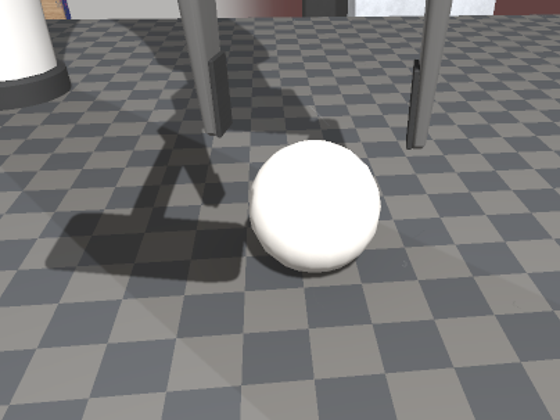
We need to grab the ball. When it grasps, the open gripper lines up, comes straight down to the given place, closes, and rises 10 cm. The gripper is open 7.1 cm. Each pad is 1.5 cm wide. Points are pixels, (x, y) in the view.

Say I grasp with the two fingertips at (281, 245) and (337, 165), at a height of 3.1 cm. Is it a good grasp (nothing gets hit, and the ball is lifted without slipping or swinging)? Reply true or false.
true
